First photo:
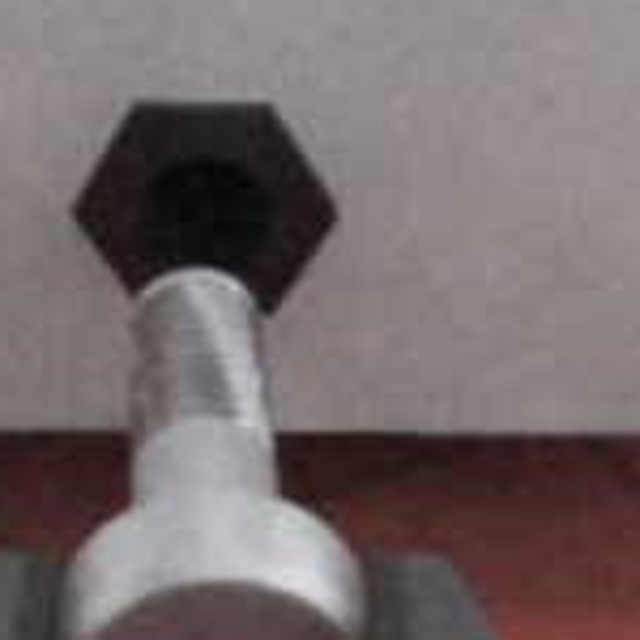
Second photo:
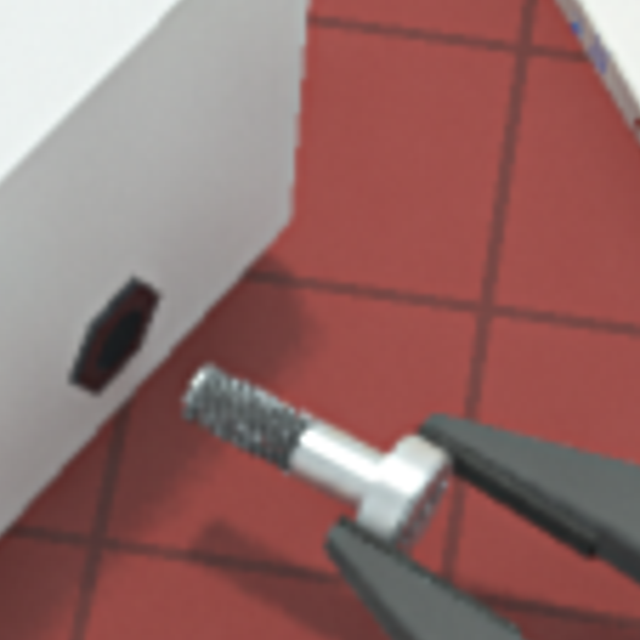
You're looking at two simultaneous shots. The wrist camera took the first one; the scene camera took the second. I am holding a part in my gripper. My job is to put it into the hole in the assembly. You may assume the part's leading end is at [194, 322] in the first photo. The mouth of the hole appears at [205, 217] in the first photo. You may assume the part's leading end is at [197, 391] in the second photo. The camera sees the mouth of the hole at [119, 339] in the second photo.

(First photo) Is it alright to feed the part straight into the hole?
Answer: Not yet. Swing the part's back end 5° left, pivoting on its tip. Then push it straight in.
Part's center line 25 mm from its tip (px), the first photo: [210, 589]
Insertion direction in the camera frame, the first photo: [-0.05, -0.59, 0.80]
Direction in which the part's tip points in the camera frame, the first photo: [-0.13, -0.59, 0.80]
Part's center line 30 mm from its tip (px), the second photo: [408, 503]
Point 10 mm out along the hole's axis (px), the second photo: [183, 380]
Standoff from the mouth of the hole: 12.2 mm
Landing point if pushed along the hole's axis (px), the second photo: [119, 341]
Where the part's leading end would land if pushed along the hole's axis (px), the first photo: [205, 221]
